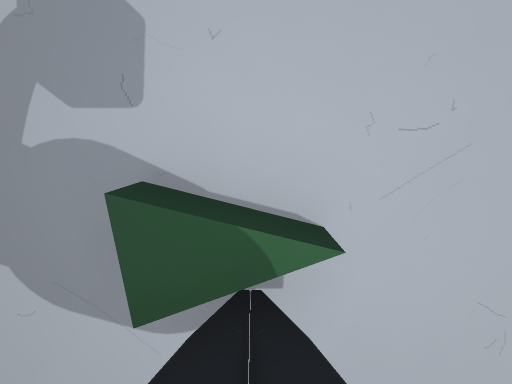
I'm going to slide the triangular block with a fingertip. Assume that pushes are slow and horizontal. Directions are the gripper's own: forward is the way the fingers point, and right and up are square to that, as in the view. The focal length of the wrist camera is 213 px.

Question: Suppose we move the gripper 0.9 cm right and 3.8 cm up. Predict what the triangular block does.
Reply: It slides, and turns counterclockwise by about 35° (seen from above).

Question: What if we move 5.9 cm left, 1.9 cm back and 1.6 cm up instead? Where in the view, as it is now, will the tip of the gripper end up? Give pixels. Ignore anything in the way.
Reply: [88, 297]

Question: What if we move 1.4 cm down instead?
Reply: [249, 324]

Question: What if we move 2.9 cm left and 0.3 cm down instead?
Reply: [189, 304]
